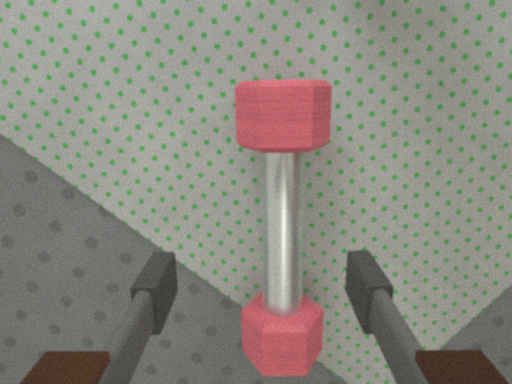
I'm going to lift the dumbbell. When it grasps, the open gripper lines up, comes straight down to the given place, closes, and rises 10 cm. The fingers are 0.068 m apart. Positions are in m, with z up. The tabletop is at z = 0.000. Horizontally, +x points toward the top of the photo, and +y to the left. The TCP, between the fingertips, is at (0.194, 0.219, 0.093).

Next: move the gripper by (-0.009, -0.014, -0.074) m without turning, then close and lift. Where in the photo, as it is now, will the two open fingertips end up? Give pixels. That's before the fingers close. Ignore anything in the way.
(228, 228) and (341, 227)

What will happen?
It's held firmly, and lifts cleanly.
